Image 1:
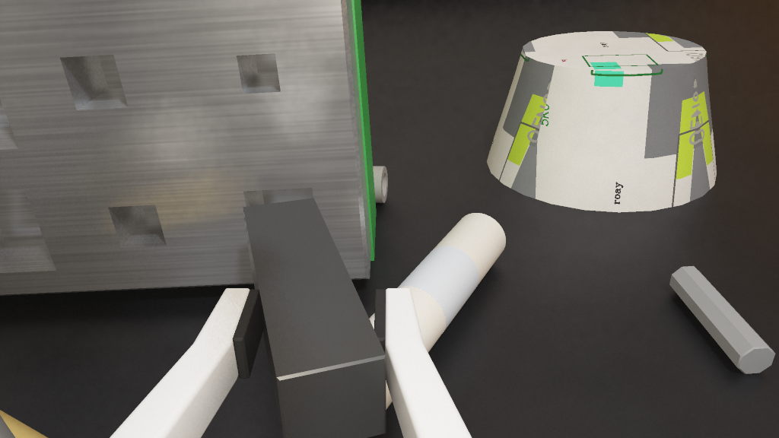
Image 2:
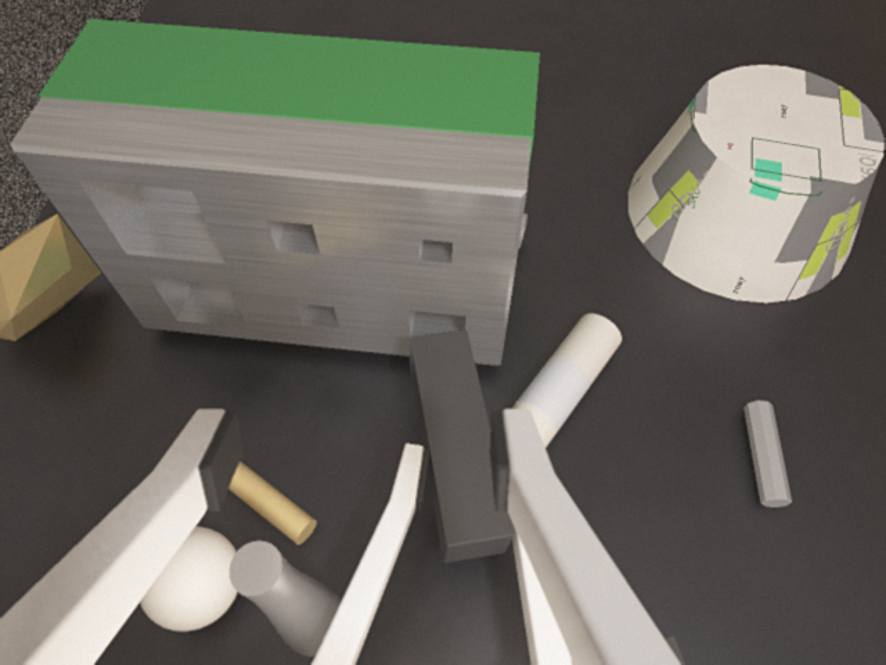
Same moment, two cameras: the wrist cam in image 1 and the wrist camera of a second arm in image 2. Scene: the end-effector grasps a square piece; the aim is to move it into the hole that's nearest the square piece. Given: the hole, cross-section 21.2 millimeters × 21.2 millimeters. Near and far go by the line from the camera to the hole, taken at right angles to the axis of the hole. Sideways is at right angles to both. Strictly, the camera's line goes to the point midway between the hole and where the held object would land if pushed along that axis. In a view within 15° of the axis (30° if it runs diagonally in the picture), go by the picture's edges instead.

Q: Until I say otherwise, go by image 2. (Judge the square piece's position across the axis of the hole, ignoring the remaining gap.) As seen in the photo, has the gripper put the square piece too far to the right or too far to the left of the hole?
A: It has put it too far to the right.
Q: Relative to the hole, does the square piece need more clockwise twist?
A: No.
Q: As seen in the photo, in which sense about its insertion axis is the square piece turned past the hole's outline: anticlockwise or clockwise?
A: clockwise
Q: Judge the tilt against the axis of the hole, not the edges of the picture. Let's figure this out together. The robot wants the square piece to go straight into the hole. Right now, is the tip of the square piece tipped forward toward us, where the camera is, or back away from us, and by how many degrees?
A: Back away from us, 2.0 degrees.
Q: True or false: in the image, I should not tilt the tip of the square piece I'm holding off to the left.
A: True
